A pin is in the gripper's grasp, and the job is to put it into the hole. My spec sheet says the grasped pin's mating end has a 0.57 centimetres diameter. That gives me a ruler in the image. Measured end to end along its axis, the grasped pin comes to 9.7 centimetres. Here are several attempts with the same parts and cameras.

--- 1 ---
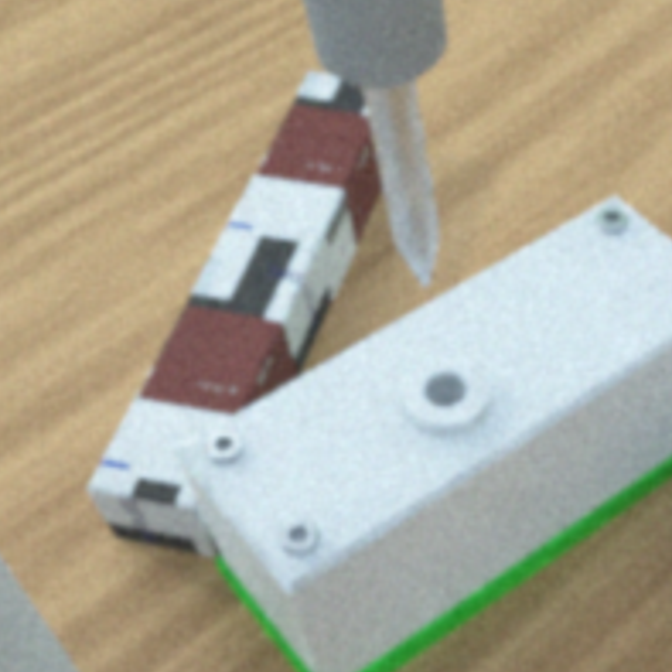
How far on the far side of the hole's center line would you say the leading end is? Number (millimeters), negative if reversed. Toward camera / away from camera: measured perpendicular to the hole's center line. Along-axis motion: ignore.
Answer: 4.0
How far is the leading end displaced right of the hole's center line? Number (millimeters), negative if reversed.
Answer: -0.8
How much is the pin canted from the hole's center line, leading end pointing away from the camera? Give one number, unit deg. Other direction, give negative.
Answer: 3
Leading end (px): (425, 283)

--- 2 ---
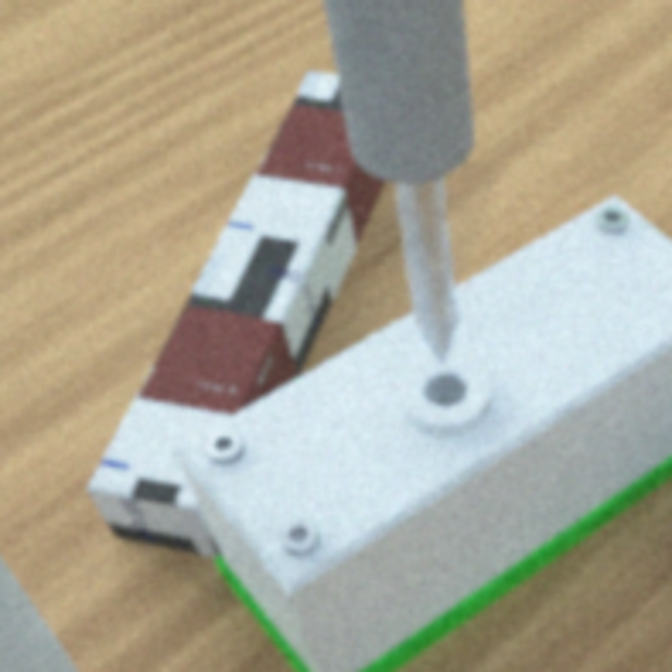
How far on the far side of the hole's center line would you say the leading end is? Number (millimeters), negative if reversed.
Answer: 0.0
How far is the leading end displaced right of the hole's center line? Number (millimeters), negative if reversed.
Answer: 0.0
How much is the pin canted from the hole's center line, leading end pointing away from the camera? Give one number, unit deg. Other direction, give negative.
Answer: 0
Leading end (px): (442, 363)

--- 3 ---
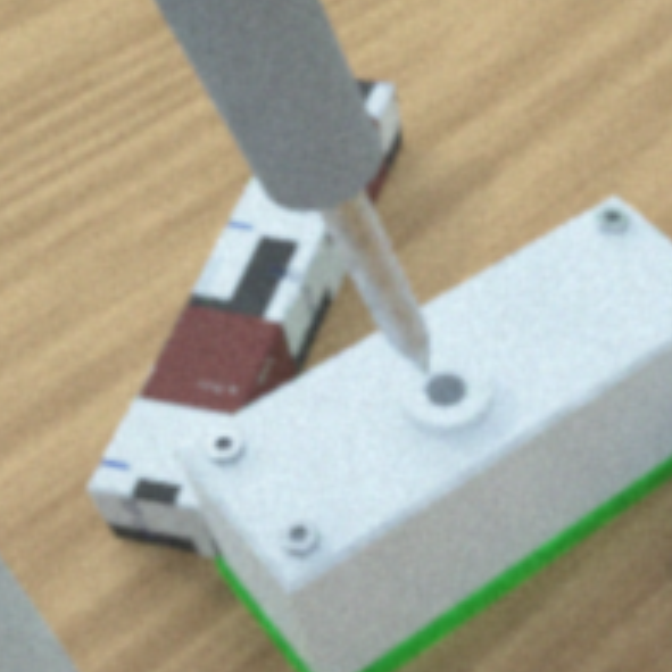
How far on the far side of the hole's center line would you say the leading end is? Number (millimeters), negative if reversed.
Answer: -3.8
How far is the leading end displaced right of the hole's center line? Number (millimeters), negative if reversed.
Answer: -2.2
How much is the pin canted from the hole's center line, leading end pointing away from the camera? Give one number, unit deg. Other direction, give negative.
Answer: 1
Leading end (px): (427, 373)

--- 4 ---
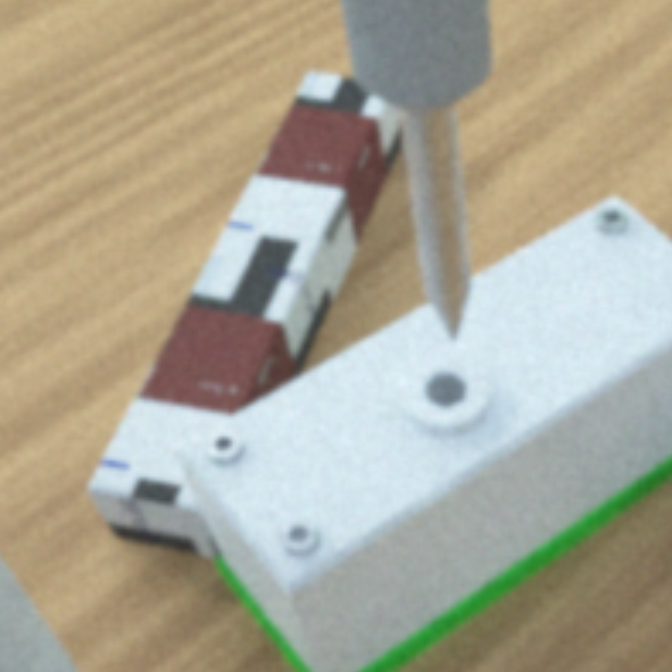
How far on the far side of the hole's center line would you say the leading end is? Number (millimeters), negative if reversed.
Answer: -9.1
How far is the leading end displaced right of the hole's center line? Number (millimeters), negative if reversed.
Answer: 1.8
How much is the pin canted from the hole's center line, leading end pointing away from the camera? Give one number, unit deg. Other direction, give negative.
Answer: -3
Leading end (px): (453, 338)
